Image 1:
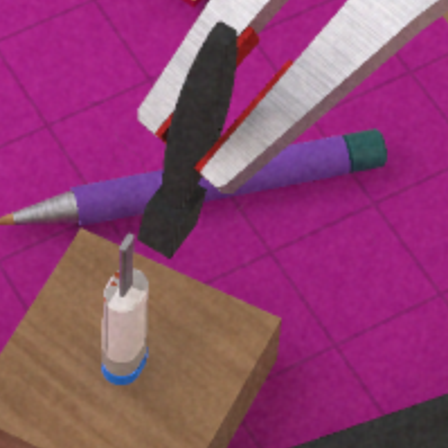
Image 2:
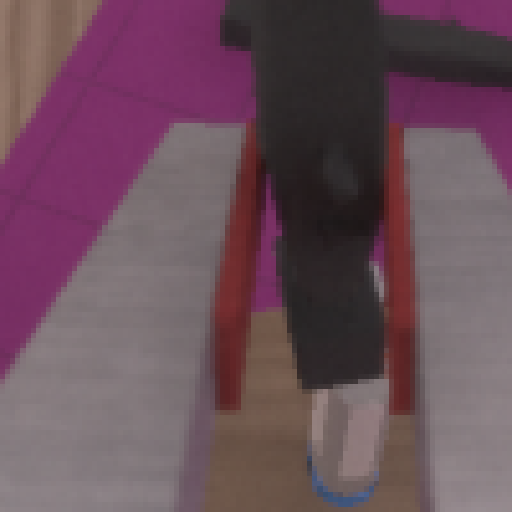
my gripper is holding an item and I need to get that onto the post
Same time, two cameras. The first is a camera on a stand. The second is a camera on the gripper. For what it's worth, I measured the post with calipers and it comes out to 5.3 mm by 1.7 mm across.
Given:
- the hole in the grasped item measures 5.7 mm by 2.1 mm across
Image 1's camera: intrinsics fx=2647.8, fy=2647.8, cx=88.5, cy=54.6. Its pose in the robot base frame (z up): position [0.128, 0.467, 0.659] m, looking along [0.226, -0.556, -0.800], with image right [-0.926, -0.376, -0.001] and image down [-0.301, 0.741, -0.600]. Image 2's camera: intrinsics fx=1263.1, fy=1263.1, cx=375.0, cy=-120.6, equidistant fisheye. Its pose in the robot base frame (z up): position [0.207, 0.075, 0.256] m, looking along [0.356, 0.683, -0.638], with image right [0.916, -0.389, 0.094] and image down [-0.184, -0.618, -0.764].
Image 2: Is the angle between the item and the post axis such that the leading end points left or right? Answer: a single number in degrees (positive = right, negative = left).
4
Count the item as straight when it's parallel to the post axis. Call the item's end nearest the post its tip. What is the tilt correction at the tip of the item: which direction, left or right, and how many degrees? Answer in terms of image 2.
Left, 4°
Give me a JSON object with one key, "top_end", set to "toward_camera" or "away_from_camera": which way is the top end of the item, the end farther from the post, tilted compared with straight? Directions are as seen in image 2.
{"top_end": "toward_camera"}
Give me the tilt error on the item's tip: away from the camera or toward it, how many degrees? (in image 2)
Away from the camera, 7°
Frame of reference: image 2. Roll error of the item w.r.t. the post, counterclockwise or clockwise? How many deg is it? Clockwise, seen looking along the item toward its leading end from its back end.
Clockwise, 4°
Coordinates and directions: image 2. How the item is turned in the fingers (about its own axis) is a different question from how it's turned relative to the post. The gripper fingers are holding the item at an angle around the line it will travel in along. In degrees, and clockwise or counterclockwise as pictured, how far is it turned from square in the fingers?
13 degrees, counterclockwise
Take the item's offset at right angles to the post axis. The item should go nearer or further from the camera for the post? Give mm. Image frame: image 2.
Further, 9.0 mm.
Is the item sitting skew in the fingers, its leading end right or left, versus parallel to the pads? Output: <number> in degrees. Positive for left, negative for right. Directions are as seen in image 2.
-1
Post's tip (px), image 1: (126, 242)
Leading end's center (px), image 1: (166, 231)
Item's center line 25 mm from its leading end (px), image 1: (183, 171)
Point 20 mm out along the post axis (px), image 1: (127, 195)
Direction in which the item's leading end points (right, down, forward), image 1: [-0.13, 0.61, 0.78]
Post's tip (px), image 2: (375, 281)
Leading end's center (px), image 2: (331, 335)
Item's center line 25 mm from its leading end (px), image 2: (326, 234)
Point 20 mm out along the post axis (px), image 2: (393, 184)
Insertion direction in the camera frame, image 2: [-0.09, 0.76, 0.64]
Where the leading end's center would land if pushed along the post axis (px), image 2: (330, 339)
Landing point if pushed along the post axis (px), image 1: (166, 234)
